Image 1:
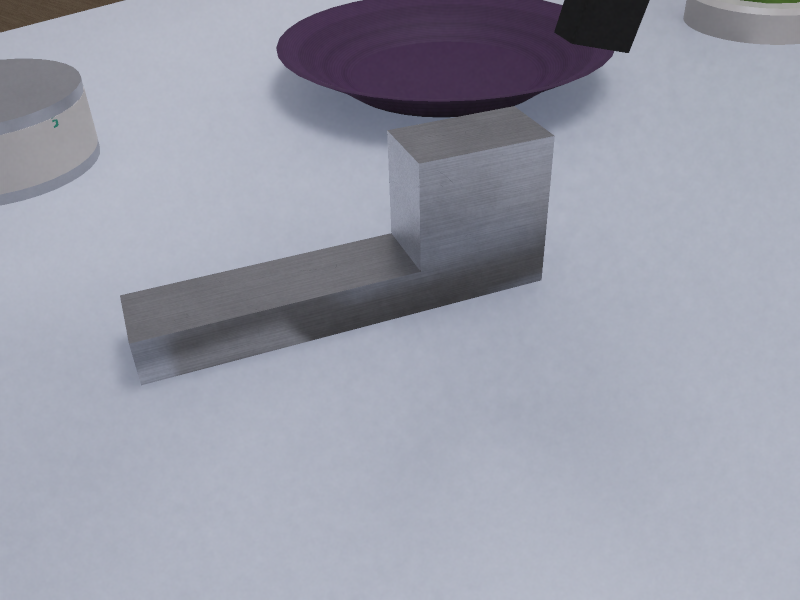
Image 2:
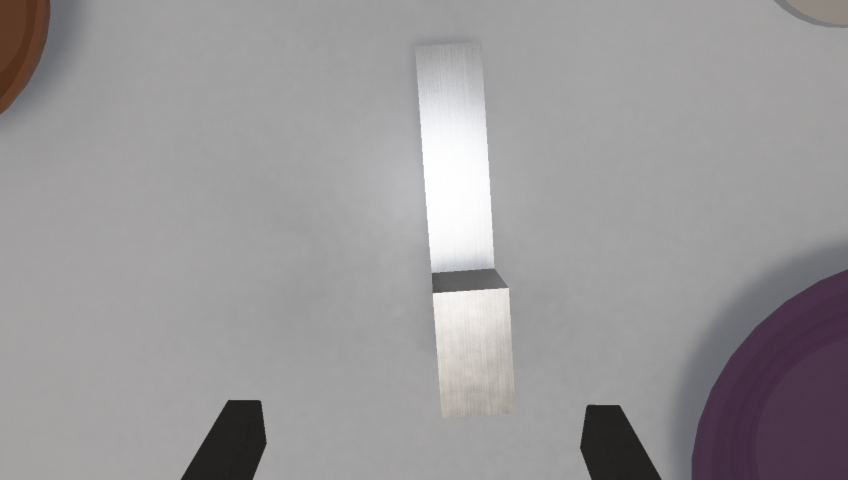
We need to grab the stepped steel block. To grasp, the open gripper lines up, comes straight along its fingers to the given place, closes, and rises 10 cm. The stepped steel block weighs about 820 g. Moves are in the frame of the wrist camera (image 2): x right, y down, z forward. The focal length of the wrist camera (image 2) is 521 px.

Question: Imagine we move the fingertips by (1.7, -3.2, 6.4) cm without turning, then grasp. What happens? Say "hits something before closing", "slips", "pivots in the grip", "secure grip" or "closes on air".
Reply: secure grip

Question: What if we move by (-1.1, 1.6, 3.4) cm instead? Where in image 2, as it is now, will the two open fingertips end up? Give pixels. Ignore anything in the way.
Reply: (262, 435) and (518, 438)
